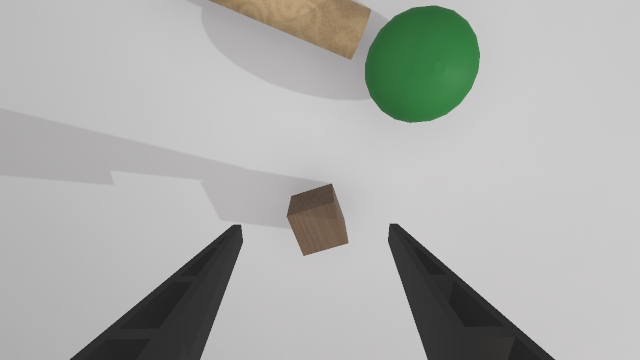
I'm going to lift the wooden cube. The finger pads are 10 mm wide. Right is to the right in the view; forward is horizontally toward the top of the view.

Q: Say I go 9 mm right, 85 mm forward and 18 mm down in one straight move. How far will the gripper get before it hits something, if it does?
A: About 52 mm
